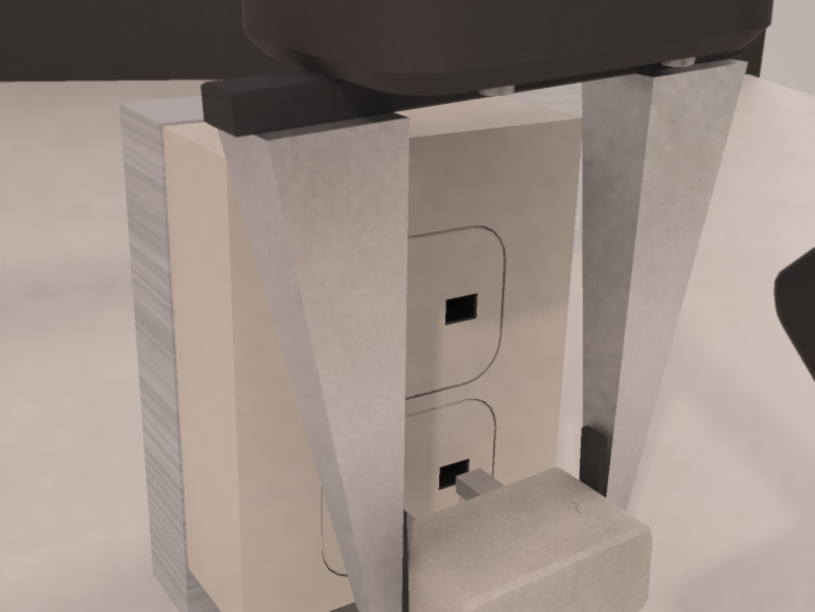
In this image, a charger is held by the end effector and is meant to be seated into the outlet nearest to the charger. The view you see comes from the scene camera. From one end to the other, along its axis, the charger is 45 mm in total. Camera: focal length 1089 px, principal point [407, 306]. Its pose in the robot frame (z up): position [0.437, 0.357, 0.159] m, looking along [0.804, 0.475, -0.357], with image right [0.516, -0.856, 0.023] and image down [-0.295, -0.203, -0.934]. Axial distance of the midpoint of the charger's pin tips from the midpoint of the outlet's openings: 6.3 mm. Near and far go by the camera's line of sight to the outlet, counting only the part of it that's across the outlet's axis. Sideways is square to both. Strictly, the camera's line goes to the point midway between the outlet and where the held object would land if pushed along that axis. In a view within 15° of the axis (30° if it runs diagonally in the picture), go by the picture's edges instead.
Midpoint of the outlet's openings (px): [412, 487]
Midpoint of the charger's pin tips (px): [423, 494]
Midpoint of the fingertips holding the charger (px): [498, 567]
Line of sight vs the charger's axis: 44.8°
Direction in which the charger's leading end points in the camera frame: [-0.54, -0.31, 0.78]
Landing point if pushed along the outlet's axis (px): [407, 481]
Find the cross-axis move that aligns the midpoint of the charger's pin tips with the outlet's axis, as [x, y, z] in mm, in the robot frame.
[1.1, -0.6, -1.7]
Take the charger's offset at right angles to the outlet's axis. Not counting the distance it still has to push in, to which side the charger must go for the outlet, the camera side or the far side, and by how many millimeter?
To the far side, 2.1 mm.
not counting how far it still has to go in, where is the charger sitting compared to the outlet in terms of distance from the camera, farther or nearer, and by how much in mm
nearer, 2.1 mm
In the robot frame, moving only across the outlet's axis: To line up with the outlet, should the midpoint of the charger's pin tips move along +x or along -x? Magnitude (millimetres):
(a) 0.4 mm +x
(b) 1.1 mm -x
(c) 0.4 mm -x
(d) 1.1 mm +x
d
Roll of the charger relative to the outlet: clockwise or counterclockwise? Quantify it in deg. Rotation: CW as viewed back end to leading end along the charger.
Counterclockwise, 3.0°
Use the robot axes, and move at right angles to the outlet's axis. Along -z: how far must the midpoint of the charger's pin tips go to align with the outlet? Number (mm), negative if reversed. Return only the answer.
1.7
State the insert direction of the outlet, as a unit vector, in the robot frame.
[0.44, 0.90, 0.00]
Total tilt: 0.0°
